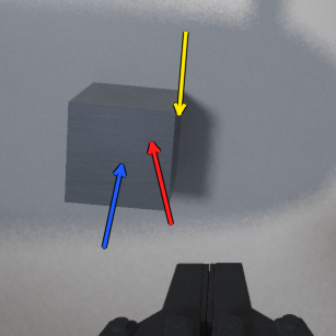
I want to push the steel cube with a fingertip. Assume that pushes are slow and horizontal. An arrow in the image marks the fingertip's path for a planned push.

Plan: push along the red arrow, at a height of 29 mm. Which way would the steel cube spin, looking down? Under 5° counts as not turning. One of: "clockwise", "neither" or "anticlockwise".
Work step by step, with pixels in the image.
The push goes from [171, 223] to [151, 143].
In the image, it goes mostly up.
The center of mass is at [128, 142].
The push's line passes right of the center of mass.
Pushing up, right of the center of mass, turns it counterclockwise.
Answer: anticlockwise
